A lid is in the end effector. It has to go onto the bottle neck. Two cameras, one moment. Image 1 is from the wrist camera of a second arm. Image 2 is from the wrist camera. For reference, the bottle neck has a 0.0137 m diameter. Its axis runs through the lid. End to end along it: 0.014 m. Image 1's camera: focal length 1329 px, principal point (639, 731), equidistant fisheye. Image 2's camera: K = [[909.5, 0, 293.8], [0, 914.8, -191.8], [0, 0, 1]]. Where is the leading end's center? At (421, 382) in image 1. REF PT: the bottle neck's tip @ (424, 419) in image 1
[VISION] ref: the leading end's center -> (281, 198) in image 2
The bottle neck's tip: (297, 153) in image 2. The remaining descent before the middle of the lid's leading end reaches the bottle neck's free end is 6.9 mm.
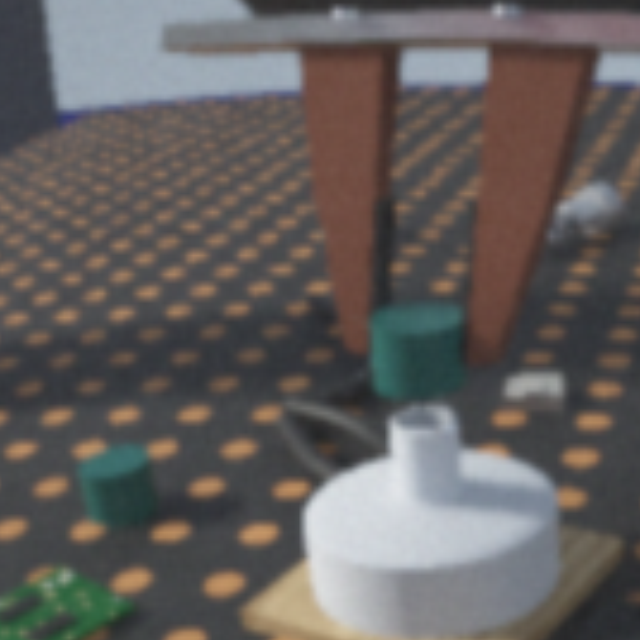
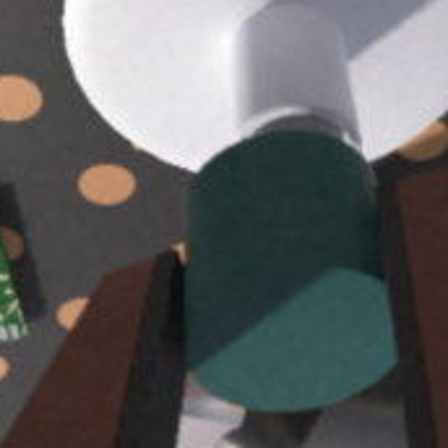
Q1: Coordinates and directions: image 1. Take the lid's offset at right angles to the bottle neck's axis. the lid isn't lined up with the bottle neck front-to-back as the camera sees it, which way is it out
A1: back, away from the camera
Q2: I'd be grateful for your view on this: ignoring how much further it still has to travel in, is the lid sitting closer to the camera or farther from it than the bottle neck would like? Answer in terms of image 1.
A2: farther
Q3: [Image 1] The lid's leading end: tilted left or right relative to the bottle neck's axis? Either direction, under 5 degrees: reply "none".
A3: none
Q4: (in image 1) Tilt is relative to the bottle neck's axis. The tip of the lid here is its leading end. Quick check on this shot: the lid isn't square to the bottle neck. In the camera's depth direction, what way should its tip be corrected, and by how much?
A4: Toward the camera, 1.6°
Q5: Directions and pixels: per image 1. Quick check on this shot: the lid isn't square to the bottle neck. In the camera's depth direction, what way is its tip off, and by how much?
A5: Away from the camera, 1.6°
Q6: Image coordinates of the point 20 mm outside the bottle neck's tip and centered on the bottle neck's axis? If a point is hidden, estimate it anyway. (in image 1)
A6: (417, 325)
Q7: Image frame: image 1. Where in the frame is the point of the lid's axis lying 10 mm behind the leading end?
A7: (418, 336)
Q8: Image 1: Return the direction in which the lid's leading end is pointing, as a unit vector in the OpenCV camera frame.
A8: [-0.03, 0.79, 0.62]
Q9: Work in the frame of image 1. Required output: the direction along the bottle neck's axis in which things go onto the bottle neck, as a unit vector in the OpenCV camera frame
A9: [0.00, 0.80, 0.60]
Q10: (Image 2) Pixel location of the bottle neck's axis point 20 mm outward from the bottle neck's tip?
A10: (317, 343)
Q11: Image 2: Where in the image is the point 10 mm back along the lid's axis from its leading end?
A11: (293, 296)
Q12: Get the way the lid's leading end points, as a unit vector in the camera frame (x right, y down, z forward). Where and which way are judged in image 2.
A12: [-0.12, -0.45, 0.88]
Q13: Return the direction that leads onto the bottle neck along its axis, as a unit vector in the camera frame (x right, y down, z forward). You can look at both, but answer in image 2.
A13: [-0.08, -0.45, 0.89]
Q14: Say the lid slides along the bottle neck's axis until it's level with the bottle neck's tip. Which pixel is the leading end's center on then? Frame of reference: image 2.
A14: (276, 142)
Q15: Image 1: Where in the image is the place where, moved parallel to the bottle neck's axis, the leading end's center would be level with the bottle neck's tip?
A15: (423, 414)
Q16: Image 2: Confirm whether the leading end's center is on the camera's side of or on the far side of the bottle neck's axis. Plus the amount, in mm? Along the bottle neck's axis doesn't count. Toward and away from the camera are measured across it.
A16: 2 mm to the camera's side
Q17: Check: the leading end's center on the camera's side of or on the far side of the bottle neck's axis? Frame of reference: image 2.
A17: Camera's side
